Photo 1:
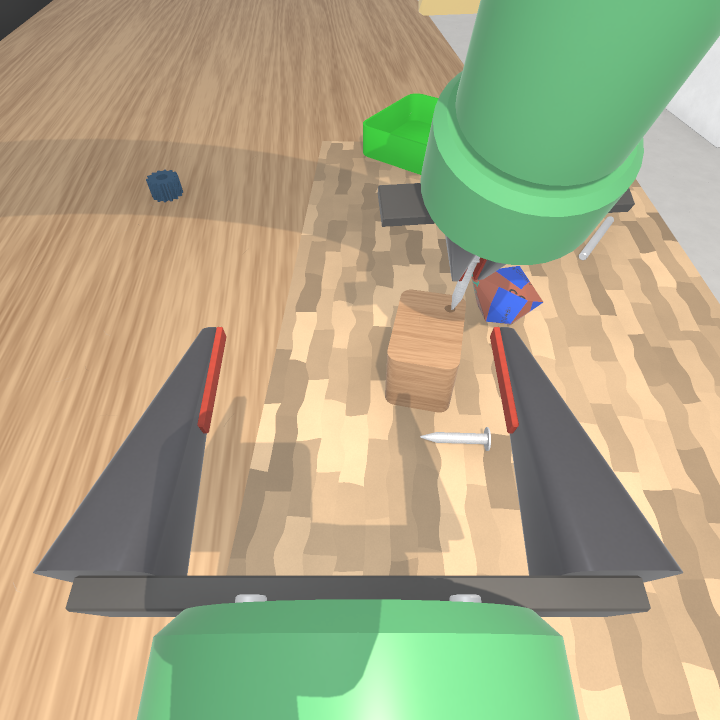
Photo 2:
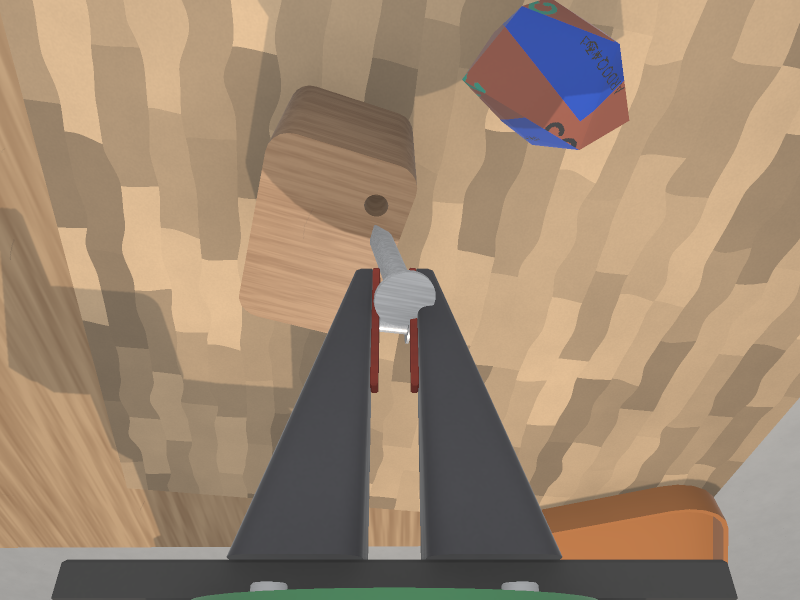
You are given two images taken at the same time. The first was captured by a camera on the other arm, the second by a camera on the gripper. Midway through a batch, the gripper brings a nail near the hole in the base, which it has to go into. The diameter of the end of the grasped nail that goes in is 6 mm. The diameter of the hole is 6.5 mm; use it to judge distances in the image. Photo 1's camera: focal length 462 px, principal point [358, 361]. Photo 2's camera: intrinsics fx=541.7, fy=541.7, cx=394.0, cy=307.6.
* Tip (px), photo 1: [452, 309]
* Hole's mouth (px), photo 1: [450, 308]
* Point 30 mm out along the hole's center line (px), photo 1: [457, 268]
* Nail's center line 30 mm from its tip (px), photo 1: [469, 266]
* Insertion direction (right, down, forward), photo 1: [0.01, 0.65, 0.76]
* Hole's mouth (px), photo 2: [376, 205]
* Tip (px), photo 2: [375, 226]
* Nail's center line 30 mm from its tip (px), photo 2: [397, 281]
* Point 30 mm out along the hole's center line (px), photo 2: [372, 267]
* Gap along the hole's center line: 3.4 mm
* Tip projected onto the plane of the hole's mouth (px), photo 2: [375, 220]
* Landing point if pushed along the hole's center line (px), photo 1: [451, 313]
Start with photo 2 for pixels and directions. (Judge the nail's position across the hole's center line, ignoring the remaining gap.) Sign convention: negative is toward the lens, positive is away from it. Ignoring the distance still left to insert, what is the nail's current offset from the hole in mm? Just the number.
4.4
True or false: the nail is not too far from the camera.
False
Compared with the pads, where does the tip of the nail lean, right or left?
Left
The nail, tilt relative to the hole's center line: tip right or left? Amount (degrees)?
Left, 11°
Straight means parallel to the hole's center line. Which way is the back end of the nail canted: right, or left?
It's canted right.
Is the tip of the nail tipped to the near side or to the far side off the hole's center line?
Far side
